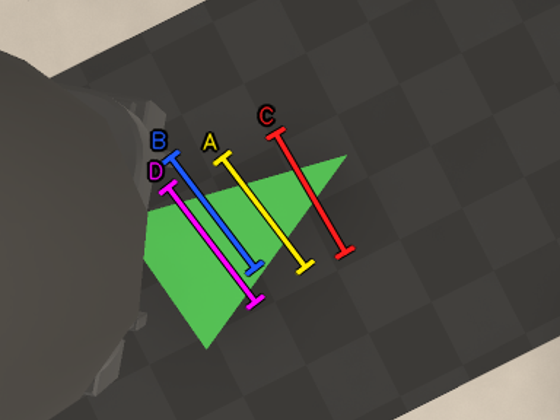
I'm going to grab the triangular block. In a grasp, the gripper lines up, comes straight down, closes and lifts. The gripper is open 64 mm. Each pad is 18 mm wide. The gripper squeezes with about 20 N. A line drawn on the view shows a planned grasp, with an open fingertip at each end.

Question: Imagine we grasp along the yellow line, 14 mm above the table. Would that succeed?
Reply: Yes
